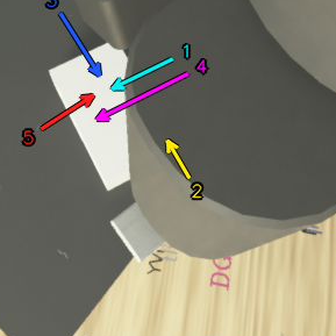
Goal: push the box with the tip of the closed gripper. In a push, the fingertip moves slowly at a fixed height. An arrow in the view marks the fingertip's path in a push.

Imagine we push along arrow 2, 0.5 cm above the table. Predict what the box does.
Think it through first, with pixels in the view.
The push goes from (188, 177) to (168, 141).
In the view, it goes mostly up.
The center of mass is at (112, 112).
The push's line passes right of the center of mass.
Pushing up, right of the center of mass, turns it counterclockwise.
Answer: It slides, and turns counterclockwise by about 10° (seen from above).
